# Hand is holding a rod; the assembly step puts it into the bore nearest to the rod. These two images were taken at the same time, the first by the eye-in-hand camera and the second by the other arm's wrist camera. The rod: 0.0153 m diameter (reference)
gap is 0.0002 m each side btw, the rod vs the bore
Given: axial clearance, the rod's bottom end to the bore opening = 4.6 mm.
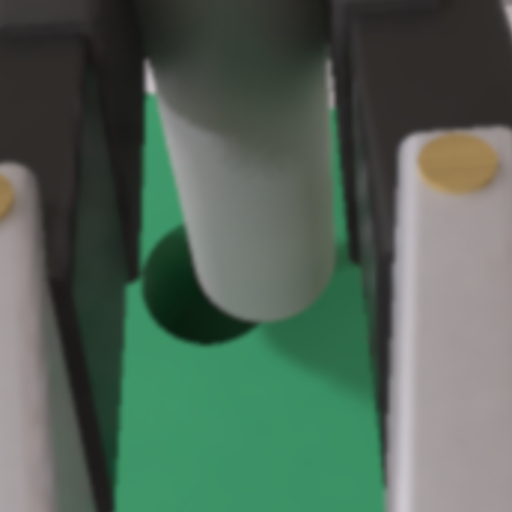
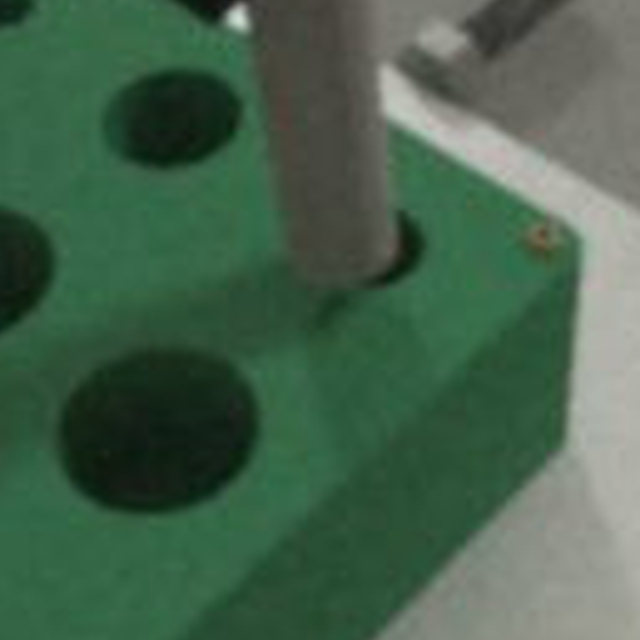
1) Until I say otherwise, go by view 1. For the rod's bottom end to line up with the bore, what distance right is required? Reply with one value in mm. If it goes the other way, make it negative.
-6.4

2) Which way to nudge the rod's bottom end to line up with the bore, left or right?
Left

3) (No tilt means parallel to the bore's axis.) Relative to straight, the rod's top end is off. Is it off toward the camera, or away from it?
toward
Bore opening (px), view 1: [210, 280]
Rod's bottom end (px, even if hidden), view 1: [266, 260]
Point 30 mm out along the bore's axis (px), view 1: [186, 162]
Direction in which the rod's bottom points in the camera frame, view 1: [-0.02, 0.48, 0.88]
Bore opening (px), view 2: [370, 246]
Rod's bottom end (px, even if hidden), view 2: [342, 254]
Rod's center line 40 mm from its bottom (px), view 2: [310, 20]
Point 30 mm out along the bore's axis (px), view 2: [359, 84]
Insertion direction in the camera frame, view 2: [0.04, 0.64, 0.77]
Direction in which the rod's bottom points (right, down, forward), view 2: [0.07, 0.65, 0.76]
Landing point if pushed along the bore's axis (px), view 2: [344, 276]
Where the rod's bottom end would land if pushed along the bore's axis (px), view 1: [268, 276]

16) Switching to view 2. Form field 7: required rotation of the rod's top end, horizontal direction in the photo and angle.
Right, 2°

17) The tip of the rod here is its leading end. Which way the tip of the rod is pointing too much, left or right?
It points too much to the right.

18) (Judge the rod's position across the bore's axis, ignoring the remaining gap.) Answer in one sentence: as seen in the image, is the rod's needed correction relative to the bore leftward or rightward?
Its needed correction is rightward.

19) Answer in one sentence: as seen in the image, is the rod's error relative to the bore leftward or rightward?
Its error is leftward.
